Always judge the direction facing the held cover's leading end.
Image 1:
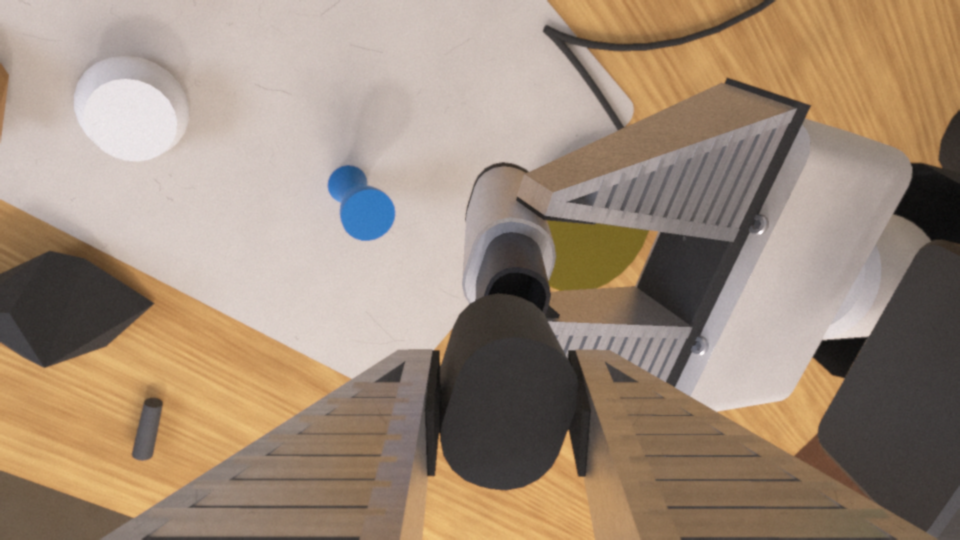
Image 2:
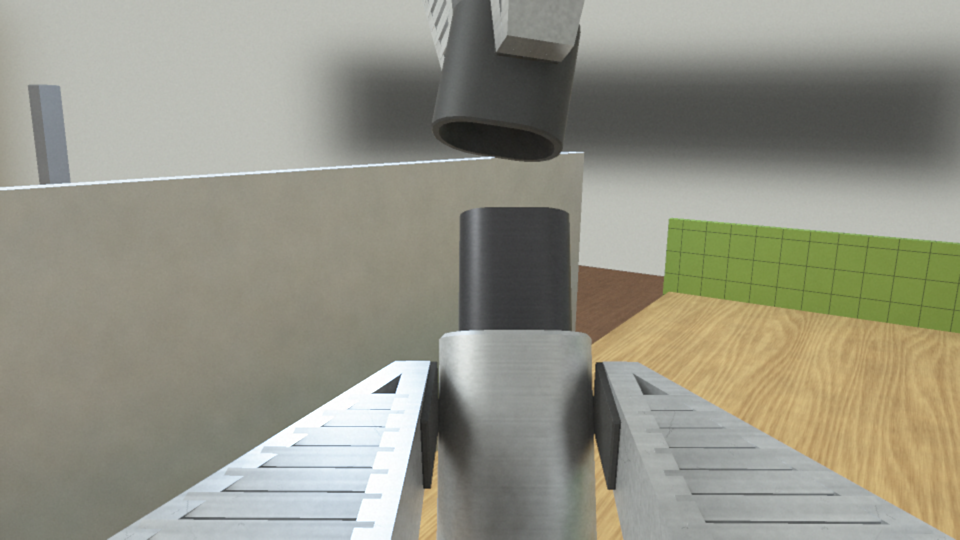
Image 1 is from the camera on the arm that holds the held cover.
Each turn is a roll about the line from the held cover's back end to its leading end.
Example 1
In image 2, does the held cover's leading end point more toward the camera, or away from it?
Toward
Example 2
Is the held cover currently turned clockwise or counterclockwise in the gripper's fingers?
Counterclockwise
